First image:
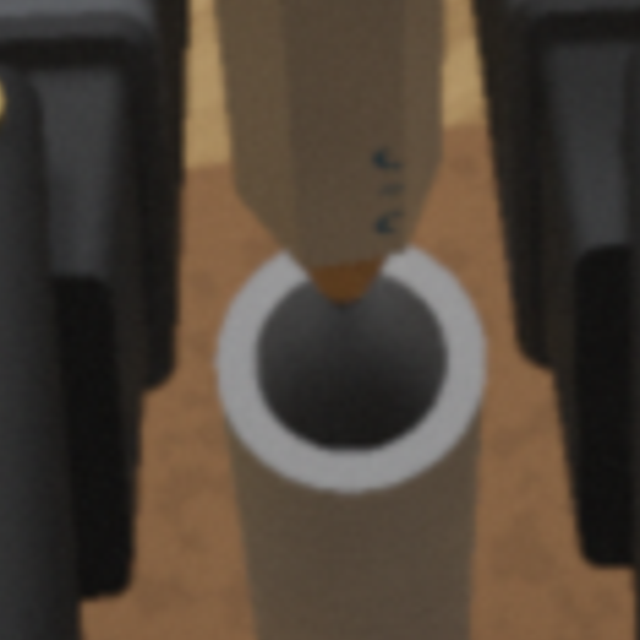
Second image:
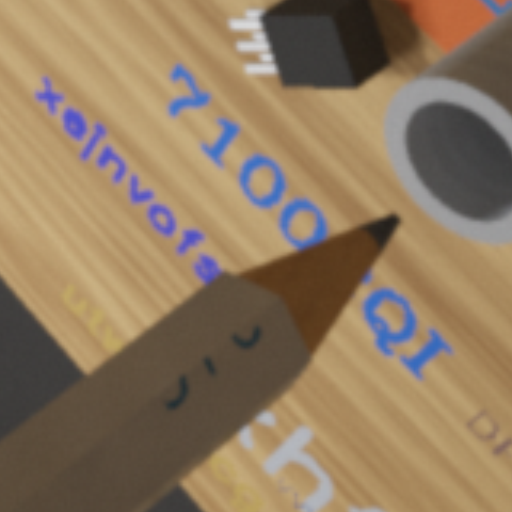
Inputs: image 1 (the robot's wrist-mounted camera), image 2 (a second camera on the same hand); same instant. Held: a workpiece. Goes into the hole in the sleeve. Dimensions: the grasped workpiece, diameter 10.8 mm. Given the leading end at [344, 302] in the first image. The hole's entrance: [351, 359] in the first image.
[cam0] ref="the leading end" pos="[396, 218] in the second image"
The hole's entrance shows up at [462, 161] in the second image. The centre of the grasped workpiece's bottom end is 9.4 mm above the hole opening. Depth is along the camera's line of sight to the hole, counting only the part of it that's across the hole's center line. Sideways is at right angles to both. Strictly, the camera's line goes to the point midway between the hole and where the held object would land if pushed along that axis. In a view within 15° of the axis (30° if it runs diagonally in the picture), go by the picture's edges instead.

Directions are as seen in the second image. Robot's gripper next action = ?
It's lined up and straight, so guide it straight in.
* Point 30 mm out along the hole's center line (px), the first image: [342, 152]
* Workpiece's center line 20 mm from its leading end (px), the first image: [338, 159]
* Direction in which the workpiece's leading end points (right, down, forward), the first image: [-0.01, 0.55, 0.84]
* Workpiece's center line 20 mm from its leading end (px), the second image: [236, 346]
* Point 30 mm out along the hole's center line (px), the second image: [229, 348]
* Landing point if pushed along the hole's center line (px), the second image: [464, 164]
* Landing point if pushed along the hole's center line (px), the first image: [347, 361]
